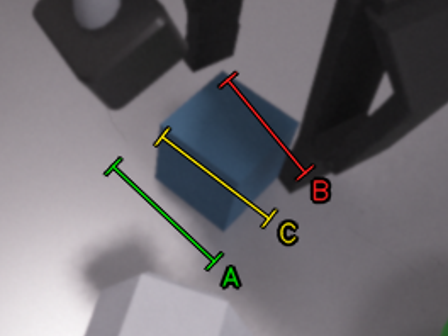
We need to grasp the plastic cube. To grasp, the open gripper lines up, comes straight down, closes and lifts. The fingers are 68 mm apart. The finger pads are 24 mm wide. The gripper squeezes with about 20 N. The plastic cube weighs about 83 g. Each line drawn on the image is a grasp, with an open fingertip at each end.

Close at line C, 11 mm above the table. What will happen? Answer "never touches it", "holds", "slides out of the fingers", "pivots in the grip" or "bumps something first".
holds
